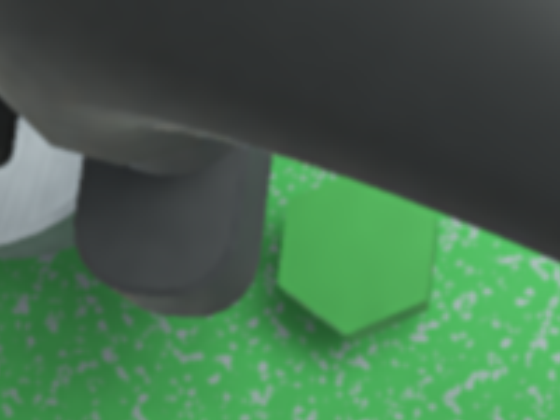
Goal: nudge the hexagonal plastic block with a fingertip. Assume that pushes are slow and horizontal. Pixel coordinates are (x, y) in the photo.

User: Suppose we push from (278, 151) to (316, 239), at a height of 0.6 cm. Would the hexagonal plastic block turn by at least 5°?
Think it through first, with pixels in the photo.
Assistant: In the photo, it goes mostly down.
The center of mass is at (360, 255).
The push's line passes left of the center of mass.
Pushing down, left of the center of mass, turns it counterclockwise.
Answer: Yes.
